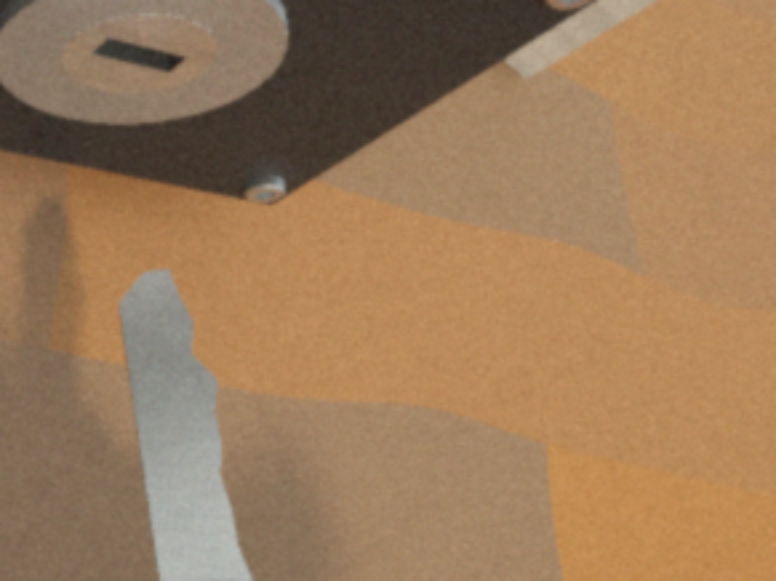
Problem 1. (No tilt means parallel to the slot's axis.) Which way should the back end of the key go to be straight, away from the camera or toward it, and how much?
Away from the camera, 12 degrees.

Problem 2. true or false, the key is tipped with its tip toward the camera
false

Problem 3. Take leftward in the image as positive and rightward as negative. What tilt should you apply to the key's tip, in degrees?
-5°

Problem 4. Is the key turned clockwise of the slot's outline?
No.

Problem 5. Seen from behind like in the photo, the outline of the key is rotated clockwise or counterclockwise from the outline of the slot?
counterclockwise

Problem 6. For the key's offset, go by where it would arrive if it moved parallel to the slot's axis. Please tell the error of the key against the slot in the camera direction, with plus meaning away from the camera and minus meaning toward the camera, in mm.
+14.5 mm

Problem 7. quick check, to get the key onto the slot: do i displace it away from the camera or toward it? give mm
toward the camera, 14.5 mm
